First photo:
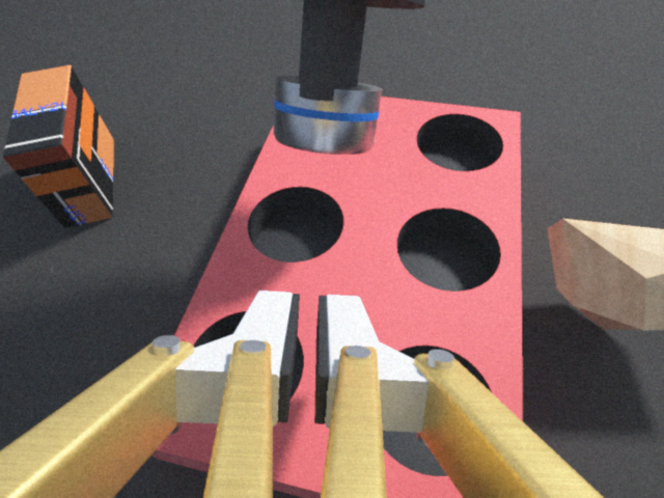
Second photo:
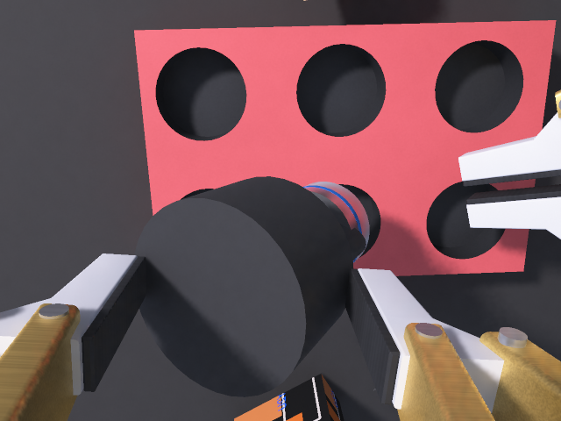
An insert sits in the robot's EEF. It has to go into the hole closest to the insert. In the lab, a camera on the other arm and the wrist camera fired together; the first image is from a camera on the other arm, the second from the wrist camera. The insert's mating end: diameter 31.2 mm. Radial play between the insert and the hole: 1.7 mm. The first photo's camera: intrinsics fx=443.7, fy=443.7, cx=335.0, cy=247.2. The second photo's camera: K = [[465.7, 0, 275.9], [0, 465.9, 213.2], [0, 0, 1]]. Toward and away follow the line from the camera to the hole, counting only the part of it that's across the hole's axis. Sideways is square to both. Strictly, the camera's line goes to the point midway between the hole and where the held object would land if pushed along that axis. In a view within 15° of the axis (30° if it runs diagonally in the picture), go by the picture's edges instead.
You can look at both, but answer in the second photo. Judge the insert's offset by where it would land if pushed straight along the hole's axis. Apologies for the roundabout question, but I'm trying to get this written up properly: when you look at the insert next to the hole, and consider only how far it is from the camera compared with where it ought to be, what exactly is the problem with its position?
It's too close to the camera
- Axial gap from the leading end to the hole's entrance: 30.4 mm
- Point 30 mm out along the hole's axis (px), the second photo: (353, 250)
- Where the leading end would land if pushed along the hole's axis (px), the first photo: (328, 206)
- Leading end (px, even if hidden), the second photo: (327, 225)

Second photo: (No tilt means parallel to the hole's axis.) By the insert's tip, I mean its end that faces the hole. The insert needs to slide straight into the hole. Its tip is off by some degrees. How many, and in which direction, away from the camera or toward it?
15.8 degrees, away from the camera.

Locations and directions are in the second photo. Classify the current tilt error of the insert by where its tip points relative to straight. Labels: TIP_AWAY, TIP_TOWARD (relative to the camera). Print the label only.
TIP_AWAY
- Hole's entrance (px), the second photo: (339, 224)
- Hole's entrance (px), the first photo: (295, 222)
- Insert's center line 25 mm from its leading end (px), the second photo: (295, 245)
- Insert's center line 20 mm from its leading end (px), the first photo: (330, 73)
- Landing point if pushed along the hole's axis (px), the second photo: (317, 202)

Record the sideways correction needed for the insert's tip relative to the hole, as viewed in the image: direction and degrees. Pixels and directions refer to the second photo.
Left, 26.5°

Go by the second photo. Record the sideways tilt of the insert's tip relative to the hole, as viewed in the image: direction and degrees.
Right, 26.5°

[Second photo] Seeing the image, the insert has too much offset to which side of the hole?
The left
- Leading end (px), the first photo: (323, 142)
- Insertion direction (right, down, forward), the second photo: [-0.03, -0.27, 0.96]

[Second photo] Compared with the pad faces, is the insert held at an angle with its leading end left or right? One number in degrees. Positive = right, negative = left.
30.5
